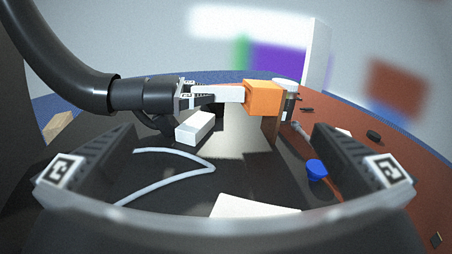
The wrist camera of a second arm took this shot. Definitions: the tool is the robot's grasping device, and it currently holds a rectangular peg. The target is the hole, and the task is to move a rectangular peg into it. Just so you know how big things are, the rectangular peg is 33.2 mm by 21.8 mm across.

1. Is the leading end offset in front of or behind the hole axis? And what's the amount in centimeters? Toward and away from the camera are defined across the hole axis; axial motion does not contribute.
Can't tell exactly from this view: probably between 0.0 cm and 2.0 cm behind. I'd look again from closer, or from another side.
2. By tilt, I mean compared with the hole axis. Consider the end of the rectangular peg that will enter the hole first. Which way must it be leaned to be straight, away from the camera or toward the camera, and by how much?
Away from the camera, 6°
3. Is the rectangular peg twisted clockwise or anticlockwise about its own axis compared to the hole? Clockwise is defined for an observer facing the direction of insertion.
Anticlockwise
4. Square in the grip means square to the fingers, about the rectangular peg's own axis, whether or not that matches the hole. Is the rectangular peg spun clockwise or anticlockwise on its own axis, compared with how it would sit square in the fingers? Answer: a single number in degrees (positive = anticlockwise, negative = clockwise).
13
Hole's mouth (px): (245, 96)
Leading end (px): (242, 94)
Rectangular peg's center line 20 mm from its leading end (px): (229, 93)
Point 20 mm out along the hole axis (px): (232, 95)
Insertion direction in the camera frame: [0.99, -0.01, 0.17]
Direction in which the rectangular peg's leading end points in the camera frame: [1.00, 0.00, 0.08]
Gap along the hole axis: 0.2 cm
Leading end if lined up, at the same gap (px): (244, 96)
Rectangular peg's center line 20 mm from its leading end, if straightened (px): (229, 93)
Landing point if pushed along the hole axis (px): (244, 94)
